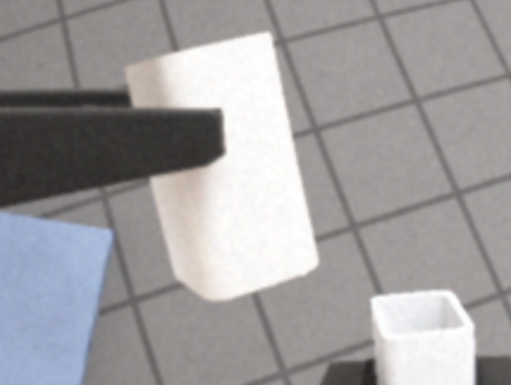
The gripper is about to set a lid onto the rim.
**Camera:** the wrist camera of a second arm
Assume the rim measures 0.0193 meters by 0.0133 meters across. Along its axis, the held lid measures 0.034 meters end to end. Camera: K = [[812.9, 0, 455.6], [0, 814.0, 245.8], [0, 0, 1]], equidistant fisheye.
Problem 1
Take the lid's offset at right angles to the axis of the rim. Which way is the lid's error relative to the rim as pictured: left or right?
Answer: Left
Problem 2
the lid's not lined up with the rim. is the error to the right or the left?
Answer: to the left
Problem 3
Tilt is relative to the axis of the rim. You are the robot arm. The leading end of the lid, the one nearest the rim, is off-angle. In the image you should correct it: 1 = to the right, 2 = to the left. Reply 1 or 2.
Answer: 2
